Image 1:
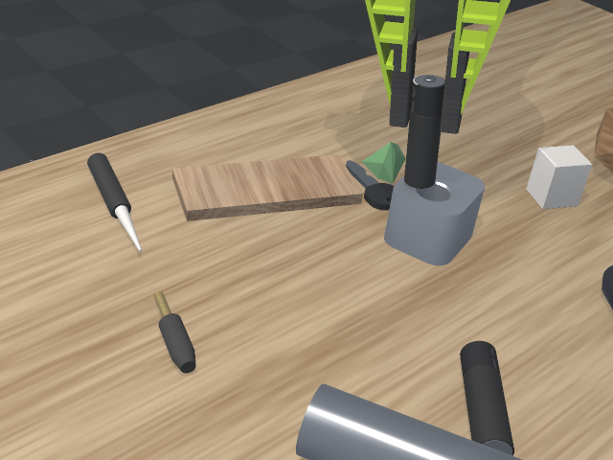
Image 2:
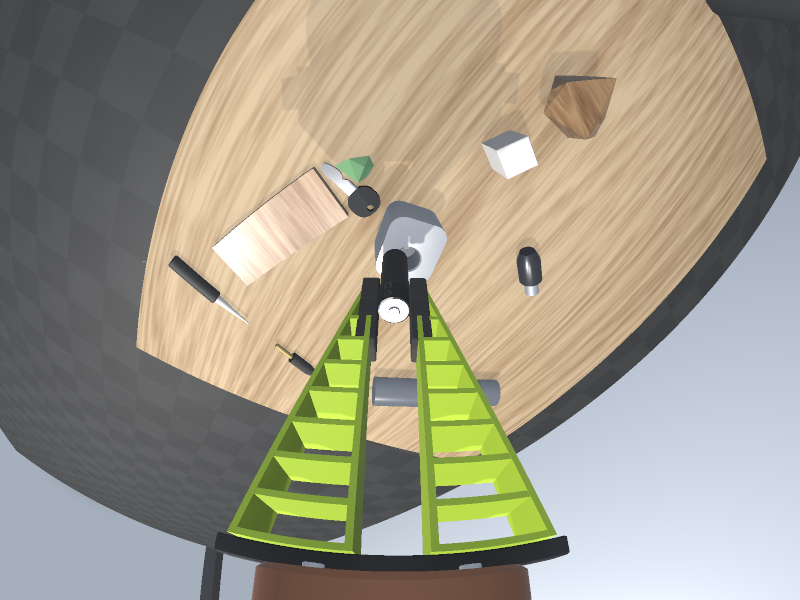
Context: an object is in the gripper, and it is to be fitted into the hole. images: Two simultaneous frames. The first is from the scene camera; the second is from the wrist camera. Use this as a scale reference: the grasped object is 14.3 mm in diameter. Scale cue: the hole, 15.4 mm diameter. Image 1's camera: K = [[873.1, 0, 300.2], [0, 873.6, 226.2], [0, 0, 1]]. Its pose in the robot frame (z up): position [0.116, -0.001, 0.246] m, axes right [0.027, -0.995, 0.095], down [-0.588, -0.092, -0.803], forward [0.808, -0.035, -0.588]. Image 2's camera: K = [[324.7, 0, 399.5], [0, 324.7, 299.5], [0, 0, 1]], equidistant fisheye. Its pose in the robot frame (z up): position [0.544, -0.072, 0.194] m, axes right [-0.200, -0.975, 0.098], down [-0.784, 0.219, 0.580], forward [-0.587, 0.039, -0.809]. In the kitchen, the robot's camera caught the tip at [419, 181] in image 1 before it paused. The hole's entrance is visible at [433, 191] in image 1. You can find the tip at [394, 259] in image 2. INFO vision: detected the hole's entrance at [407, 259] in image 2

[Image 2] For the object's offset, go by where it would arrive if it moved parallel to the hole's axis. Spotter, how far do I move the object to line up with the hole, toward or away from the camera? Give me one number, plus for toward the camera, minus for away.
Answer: -3.0 mm

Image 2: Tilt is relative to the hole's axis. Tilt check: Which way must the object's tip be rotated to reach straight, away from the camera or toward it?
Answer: The tip must be rotated 3° toward the camera.

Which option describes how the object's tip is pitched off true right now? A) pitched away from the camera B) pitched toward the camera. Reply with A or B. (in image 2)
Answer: A
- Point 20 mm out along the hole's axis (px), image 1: [442, 154]
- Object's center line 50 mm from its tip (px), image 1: [429, 80]
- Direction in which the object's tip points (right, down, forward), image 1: [-0.01, 0.84, 0.55]
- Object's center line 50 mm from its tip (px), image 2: [394, 310]
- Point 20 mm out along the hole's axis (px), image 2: [411, 277]
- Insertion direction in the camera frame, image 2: [-0.10, -0.58, 0.81]
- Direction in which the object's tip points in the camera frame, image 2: [-0.01, -0.55, 0.83]
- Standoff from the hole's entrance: 2.5 mm
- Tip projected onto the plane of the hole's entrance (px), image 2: [394, 257]
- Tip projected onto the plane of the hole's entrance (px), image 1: [418, 185]
